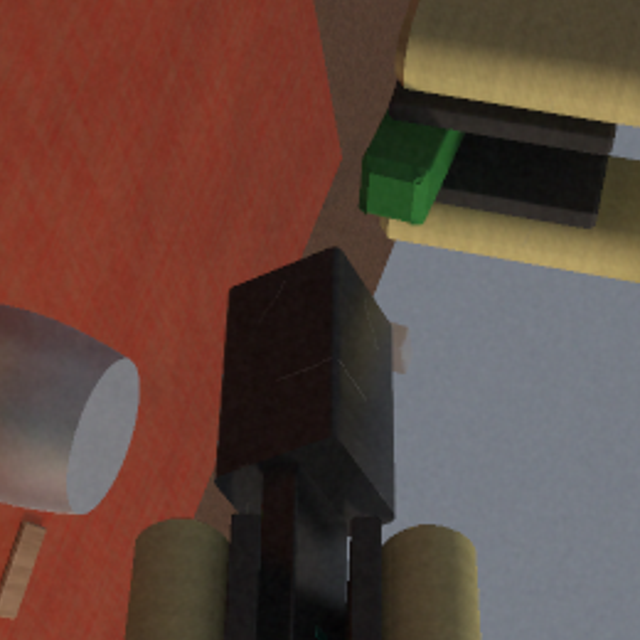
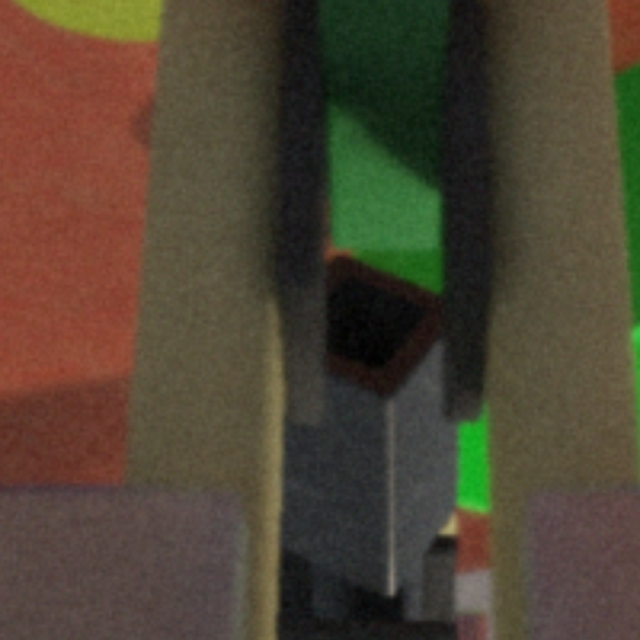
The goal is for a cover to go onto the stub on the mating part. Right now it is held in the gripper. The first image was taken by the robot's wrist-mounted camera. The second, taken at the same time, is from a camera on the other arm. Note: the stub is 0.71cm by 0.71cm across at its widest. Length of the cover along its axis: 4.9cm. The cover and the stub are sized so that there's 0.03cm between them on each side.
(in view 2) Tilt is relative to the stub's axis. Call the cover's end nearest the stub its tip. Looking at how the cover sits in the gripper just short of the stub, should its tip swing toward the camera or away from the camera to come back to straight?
Its tip should swing 17° toward the camera.
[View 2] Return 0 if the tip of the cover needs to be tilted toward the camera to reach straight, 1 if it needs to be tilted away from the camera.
0
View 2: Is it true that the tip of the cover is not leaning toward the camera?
Yes
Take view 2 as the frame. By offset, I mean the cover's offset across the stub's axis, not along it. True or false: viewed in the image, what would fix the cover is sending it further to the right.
True
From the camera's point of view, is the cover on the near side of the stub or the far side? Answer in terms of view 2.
The far side.
